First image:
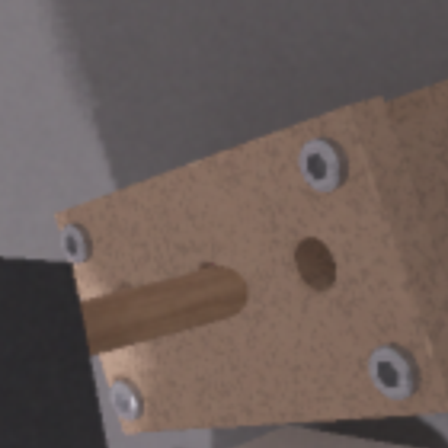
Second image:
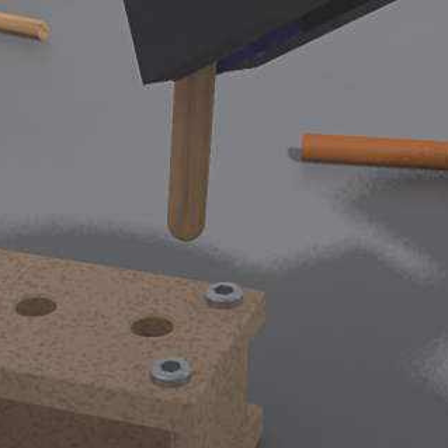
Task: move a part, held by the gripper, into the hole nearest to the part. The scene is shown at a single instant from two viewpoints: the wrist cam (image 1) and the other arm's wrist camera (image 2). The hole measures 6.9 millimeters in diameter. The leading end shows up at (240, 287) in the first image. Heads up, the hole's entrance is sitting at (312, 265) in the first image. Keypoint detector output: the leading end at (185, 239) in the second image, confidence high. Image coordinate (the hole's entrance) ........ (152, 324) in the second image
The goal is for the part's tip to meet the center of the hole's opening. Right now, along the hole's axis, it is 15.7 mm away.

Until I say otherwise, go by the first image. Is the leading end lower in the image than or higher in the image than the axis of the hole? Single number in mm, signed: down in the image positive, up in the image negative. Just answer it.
-0.4
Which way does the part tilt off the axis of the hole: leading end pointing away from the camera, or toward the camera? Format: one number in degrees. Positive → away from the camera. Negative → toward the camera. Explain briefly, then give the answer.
Leading end at (240, 287)
10 mm back along its center line: (172, 305)
If it were straight, that would be at (171, 312)
The difference has a component of 2.9 px toward the camera
At about 5.3 px/mm, that's 2.9 / 5.3 = 0.5 mm
Its rear end leans asin(0.5 / 10) = 3° that way, so its leading end points away from the camera
Answer: 3
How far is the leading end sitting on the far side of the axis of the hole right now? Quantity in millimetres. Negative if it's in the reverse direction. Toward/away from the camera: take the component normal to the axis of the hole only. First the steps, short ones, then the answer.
The first image: leading end at (240, 287), hole at (312, 265)
The second image: leading end at (185, 239), hole at (152, 324)
Let g be the gap along the axis, d the offset away from the first image's camera, and s the offset downward in the first image
s ≈ -0.4 mm
In the first image it looks 8.2 mm out along the axis: 0.76 g + 0.65 d = 8.2
In the second image it looks 5.5 mm across the axis (right is positive): -0.95 d - 0.3 s = 5.5
Solving: g = 15.6 mm, d = -5.7 mm
Answer: -5.7
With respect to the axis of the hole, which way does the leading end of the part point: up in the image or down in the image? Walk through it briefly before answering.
Leading end at (240, 287)
10 mm back along its center line: (172, 305)
If it were straight, that would be at (171, 312)
The difference has a component of 5.7 px up in the image
At about 9.33 px/mm, that's 5.7 / 9.33 = 0.6 mm
Its rear end leans asin(0.6 / 10) = 3° that way, so its leading end points down in the image
Answer: Down
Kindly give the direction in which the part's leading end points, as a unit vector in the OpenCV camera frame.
[0.86, -0.15, 0.49]
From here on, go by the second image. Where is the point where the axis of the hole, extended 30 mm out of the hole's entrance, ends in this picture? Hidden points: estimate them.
(146, 149)
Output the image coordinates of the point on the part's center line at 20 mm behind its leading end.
(192, 113)
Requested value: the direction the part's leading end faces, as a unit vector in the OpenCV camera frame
[-0.04, 0.86, 0.52]
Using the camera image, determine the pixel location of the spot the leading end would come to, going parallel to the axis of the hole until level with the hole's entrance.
(186, 327)
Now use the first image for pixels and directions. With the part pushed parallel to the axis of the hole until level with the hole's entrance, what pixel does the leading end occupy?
(341, 251)
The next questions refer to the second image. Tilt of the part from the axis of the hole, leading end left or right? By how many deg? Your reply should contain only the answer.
Left, 4 degrees
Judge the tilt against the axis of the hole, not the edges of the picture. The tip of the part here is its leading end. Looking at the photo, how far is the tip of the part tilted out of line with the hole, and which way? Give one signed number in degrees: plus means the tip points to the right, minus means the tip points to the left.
-4°
